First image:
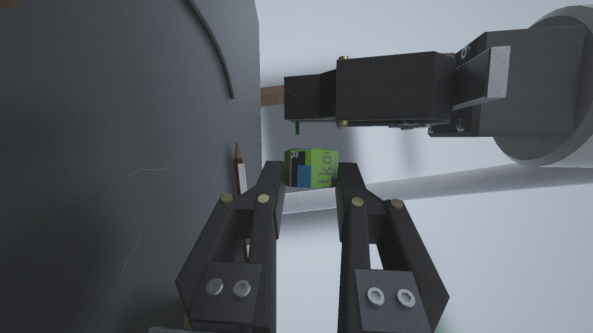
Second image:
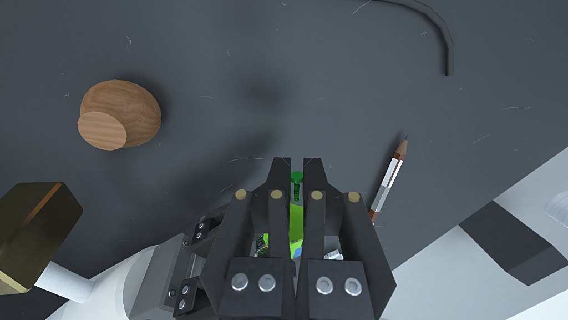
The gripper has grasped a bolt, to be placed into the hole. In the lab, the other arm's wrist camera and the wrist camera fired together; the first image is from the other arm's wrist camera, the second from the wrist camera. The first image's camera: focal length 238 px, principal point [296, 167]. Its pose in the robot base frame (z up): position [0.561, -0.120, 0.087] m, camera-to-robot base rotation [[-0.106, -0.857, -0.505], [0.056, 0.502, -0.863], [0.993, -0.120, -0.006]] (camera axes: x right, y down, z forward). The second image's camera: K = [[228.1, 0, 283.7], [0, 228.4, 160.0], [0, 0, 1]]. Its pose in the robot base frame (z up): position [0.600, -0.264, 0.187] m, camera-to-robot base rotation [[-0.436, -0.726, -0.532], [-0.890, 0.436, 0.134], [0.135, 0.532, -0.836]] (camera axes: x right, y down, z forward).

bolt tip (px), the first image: [297, 135]
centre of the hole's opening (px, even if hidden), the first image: [320, 150]
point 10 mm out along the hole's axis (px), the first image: [321, 131]
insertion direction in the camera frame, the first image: [-0.03, 1.00, -0.02]
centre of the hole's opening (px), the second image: [287, 228]
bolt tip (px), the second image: [296, 200]
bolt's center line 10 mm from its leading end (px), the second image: [296, 188]
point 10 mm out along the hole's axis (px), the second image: [290, 217]
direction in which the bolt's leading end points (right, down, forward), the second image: [0.03, 0.77, 0.63]
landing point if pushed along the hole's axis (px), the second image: [294, 209]
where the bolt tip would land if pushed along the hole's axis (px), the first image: [297, 150]
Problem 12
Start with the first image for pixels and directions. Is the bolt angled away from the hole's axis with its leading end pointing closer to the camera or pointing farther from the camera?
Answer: farther
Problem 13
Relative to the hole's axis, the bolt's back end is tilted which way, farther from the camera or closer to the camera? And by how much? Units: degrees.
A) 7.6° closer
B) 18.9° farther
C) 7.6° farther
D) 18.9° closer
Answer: A
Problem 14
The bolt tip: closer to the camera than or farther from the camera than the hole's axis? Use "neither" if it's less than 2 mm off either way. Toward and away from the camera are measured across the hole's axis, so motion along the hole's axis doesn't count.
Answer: farther
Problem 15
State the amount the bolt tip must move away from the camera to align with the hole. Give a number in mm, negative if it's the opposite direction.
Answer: -5.2
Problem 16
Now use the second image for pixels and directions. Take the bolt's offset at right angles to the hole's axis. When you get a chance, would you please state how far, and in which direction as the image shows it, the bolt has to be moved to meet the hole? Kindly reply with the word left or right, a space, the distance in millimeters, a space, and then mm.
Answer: left 1.5 mm
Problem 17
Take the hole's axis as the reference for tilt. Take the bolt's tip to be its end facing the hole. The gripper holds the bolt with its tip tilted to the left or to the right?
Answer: The tip is tilted to the right.
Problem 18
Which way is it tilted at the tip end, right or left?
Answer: right
